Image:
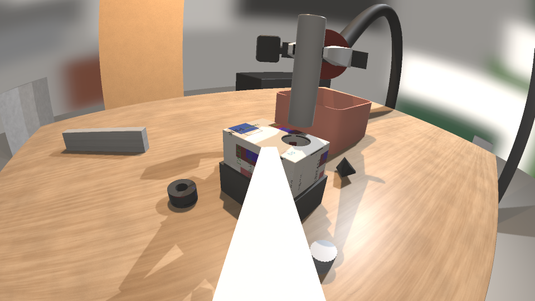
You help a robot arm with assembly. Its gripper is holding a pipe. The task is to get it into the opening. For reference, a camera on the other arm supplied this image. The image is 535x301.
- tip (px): (300, 122)
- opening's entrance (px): (296, 139)
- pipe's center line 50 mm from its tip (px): (307, 68)
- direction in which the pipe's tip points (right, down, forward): [-0.07, 0.88, 0.46]
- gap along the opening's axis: 10 mm
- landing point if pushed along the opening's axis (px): (298, 132)
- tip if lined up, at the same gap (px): (297, 129)
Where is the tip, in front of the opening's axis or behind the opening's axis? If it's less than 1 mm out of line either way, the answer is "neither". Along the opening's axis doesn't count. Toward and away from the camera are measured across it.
behind
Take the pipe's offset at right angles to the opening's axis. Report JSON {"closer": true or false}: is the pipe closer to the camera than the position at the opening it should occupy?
{"closer": false}
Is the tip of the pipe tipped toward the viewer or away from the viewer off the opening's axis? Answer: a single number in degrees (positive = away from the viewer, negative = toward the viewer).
1.1
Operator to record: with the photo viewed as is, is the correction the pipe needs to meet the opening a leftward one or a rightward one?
Leftward
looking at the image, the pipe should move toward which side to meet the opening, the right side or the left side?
the left side
